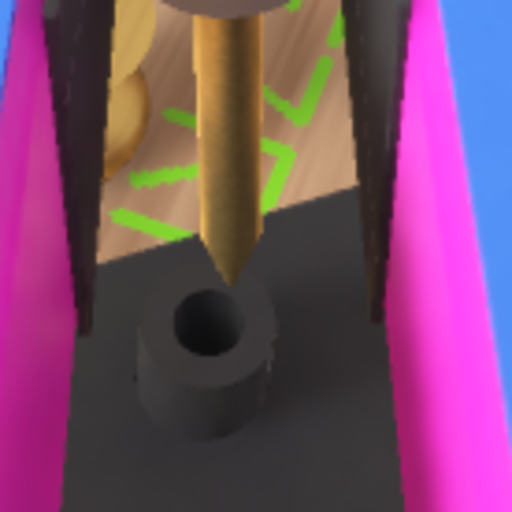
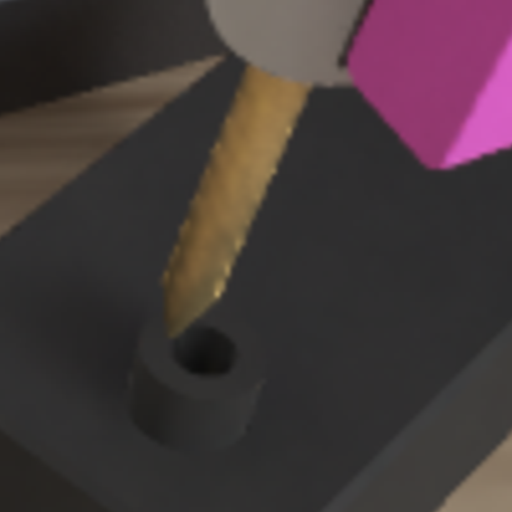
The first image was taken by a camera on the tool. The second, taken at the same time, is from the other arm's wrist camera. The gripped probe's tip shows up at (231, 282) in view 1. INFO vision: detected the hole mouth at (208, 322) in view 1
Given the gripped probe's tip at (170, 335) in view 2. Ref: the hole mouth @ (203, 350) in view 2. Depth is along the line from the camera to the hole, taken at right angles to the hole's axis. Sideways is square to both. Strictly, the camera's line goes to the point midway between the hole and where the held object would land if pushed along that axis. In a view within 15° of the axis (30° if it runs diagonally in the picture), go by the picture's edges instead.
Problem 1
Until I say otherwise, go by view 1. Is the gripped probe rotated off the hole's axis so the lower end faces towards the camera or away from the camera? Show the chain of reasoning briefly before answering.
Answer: Lower end at (231, 282)
20 mm back along its center line: (229, 115)
If it were straight, that would be at (252, 110)
The difference has a component of 6.9 px towards the camera
At about 11.52 px/mm, that's 6.9 / 11.52 = 0.6 mm
Its rear end leans asin(0.6 / 20) = 2° that way, so its lower end points away from the camera
Answer: away

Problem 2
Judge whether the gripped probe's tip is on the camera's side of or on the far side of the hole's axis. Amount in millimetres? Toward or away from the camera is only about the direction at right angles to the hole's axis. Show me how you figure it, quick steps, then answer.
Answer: View 1: lower end at (231, 282), hole at (208, 322)
View 2: lower end at (170, 335), hole at (203, 350)
Let g be the gap along the axis, d the offset away from view 1's camera, and s the offset to the right in view 1
s ≈ 1.4 mm
In view 1 it looks 2.9 mm out along the axis: 0.54 g + 0.84 d - 0.01 s = 2.9
In view 2 it looks 0.4 mm out along the axis: 0.66 g - 0.49 d + 0.57 s = 0.4
Solving: g = 1.3 mm, d = 2.6 mm
Answer: far side, 2.6 mm

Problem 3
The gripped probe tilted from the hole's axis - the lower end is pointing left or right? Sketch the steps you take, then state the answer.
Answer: Lower end at (231, 282)
20 mm back along its center line: (229, 115)
If it were straight, that would be at (252, 110)
The difference has a component of 21.7 px left
At about 14.31 px/mm, that's 21.7 / 14.31 = 1.5 mm
Its rear end leans asin(1.5 / 20) = 4° that way, so its lower end points right
Answer: right
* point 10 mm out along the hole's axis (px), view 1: (217, 241)
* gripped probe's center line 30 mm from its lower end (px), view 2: (274, 87)
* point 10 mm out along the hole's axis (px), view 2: (228, 270)
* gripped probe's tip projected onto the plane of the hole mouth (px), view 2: (166, 346)
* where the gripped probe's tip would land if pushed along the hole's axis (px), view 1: (229, 293)

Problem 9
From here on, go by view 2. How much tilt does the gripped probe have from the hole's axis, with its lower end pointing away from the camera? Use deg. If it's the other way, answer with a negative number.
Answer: 2

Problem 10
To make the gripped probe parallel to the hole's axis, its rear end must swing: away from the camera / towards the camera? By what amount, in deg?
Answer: away, 2°
